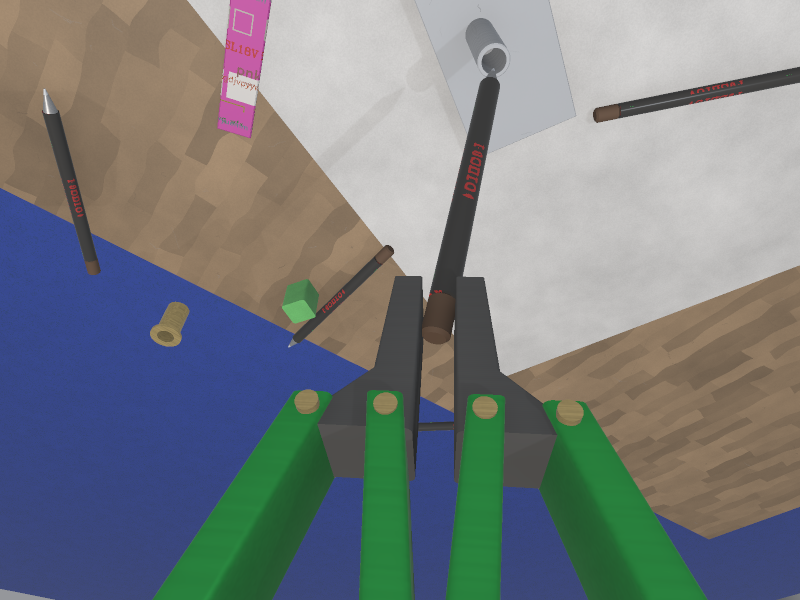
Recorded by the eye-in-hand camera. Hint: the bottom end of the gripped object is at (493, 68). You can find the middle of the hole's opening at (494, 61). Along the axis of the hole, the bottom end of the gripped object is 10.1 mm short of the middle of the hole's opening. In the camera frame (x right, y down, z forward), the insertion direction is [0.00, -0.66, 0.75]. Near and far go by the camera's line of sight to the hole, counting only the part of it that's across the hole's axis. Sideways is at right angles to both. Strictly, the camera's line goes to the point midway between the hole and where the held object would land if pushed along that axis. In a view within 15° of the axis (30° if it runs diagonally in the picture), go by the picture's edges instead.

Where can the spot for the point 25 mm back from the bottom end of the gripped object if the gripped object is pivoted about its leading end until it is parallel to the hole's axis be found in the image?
(504, 90)
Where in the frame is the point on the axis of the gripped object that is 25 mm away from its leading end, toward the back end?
(485, 106)
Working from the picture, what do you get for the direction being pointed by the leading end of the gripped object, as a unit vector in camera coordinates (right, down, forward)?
[0.23, -0.80, 0.55]
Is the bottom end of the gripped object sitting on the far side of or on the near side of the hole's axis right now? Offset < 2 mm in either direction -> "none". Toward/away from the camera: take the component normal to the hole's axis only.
none
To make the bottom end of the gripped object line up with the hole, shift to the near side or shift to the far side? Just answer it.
far side
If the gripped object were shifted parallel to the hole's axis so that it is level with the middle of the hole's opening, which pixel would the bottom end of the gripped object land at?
(489, 61)
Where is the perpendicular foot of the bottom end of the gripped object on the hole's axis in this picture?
(498, 69)
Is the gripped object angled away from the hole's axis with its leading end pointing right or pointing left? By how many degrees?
19° right
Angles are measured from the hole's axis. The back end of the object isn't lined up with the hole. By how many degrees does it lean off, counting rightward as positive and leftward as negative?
-19°
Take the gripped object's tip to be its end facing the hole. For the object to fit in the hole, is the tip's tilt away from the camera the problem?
No
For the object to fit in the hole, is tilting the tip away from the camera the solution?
Yes
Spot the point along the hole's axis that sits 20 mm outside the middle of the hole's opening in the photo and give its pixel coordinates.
(502, 77)
